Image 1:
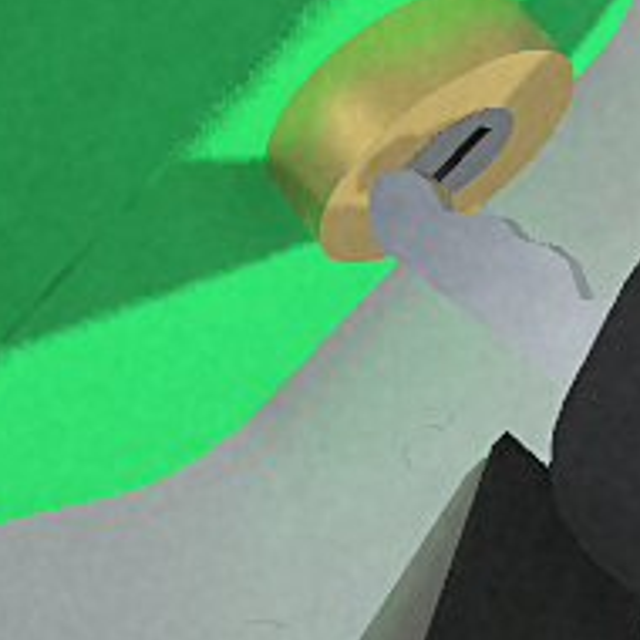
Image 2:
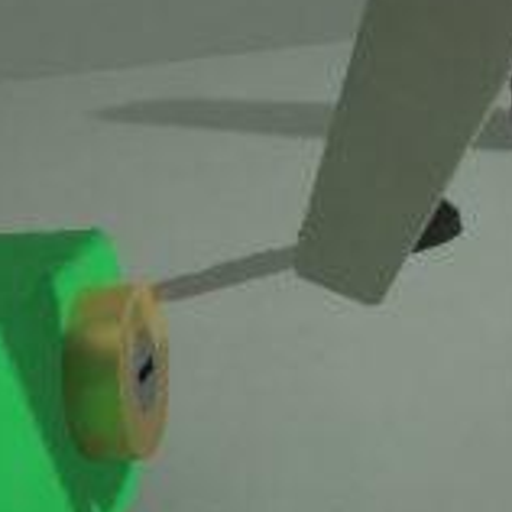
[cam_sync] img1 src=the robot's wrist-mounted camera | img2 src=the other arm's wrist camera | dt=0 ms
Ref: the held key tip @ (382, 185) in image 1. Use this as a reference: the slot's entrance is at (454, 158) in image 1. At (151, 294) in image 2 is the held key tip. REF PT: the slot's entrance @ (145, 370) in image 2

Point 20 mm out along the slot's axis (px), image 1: (574, 309)
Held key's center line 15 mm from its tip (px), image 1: (497, 266)
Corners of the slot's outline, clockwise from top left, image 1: (478, 125), (491, 127), (430, 191), (417, 190)
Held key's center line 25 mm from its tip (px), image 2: (293, 255)
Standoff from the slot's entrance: 3.2 mm
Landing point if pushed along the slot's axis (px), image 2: (133, 295)
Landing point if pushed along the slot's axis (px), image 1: (363, 160)

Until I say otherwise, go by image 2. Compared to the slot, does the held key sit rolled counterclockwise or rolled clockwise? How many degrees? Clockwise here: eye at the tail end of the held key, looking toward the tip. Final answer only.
0.1° clockwise

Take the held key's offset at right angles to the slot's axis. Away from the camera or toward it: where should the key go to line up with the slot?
Away from it

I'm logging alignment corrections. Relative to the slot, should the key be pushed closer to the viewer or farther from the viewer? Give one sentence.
It should be pushed farther from the viewer.

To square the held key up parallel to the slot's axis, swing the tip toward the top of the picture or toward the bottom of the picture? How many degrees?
13.8° up

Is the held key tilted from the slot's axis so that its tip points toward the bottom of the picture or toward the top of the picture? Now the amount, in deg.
13.8° down

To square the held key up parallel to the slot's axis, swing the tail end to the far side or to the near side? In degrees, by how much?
15.1° to the near side

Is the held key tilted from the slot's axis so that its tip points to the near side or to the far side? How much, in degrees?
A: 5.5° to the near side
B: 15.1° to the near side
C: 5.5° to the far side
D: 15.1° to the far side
B

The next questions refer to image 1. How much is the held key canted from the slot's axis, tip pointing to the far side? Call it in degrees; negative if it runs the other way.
15.0

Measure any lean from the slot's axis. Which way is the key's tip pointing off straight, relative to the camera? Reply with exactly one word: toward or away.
away
